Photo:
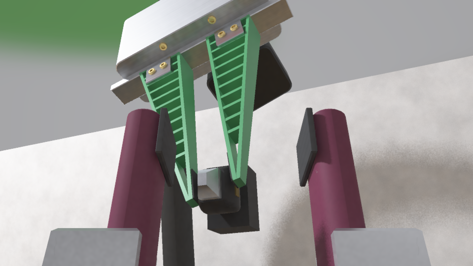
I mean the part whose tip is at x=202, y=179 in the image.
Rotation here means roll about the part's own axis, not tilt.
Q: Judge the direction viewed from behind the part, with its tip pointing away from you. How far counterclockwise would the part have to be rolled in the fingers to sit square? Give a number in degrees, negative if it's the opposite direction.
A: -16
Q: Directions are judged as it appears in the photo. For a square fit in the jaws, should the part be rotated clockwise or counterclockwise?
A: Counterclockwise
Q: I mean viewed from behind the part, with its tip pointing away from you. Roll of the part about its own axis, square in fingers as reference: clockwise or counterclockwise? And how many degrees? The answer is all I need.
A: Counterclockwise, 16°
